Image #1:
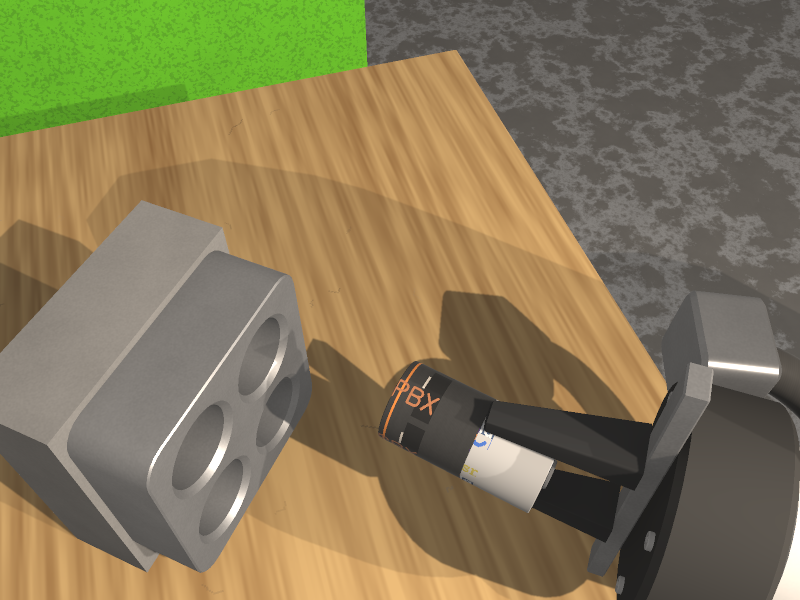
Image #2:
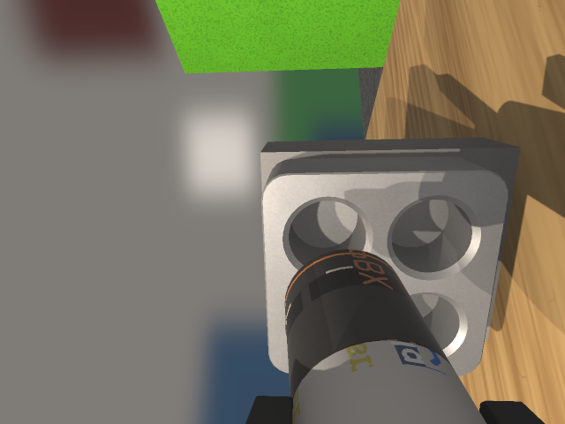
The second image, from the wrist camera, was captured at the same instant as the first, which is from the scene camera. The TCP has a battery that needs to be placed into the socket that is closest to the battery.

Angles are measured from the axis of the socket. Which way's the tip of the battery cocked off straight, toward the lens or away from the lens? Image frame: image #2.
Toward
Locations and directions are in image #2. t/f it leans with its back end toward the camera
false
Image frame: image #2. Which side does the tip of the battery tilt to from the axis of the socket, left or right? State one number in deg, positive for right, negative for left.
-4
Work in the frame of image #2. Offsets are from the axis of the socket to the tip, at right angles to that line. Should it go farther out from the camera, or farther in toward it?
Farther out from the camera, 3.9 mm.
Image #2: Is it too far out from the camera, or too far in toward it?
Too far in toward the camera, 3.9 mm.
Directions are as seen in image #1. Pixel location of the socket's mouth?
[264, 358]
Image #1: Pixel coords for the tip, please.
[397, 398]
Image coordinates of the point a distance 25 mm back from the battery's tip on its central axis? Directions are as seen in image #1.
[470, 434]
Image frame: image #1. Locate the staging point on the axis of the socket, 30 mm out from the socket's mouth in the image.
[348, 390]
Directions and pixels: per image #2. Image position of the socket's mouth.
[327, 239]
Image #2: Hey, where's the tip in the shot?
[343, 300]
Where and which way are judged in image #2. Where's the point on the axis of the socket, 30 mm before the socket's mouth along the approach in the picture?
[334, 283]
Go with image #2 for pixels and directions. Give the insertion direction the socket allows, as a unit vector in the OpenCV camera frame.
[0.06, -0.31, 0.95]
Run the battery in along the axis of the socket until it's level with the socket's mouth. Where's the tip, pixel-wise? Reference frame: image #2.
[330, 228]
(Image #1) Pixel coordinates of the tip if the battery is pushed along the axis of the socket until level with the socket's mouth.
[271, 350]
